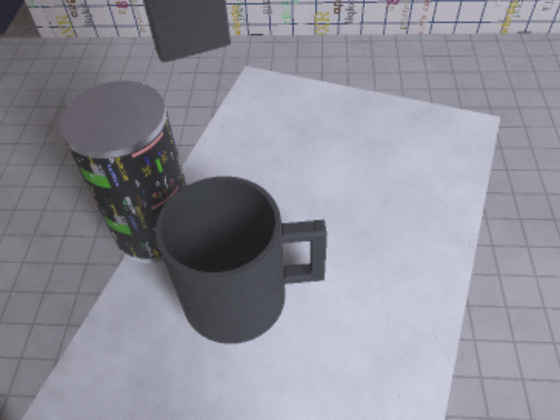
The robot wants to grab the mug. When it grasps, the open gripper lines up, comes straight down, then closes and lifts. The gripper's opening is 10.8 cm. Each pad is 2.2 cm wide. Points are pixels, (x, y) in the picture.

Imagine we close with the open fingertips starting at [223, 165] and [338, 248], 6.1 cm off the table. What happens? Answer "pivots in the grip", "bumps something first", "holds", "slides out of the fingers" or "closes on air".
holds
